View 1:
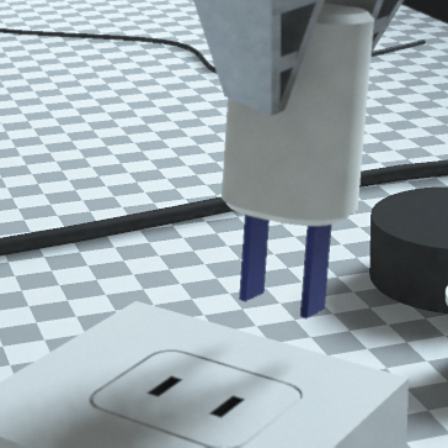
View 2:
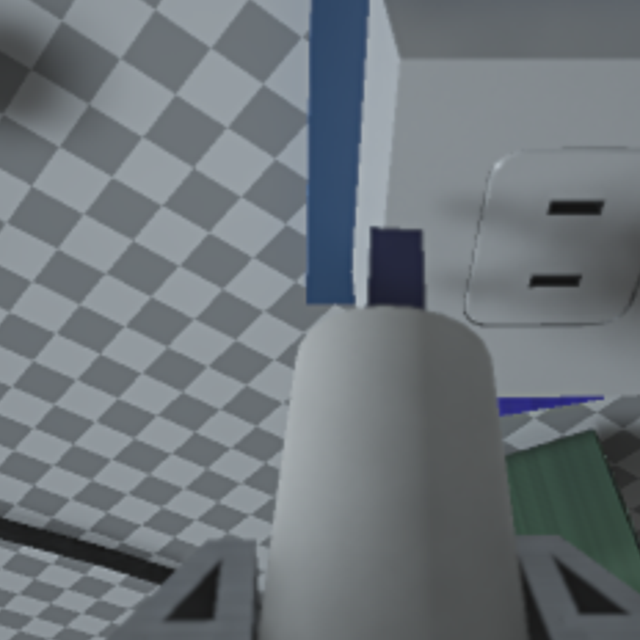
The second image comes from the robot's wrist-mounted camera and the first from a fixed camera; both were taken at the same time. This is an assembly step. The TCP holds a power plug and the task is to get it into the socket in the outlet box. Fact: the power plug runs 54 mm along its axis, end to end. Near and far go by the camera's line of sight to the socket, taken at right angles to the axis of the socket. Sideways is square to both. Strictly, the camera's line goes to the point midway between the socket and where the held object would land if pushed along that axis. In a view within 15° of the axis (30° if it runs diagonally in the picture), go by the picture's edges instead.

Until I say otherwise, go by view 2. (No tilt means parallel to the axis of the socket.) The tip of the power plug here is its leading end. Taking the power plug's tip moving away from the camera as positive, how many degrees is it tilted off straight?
3.2°

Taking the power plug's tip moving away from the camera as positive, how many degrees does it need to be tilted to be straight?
-3.2°

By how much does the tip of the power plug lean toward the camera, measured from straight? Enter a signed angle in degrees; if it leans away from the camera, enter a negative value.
-3.2°

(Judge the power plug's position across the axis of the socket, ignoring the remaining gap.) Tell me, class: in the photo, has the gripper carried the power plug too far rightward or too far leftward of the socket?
It has carried it too far leftward.

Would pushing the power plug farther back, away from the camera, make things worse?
No

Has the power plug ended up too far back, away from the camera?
No

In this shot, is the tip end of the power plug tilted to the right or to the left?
It's tilted to the right.

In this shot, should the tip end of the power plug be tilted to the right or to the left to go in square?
It should be tilted to the left.
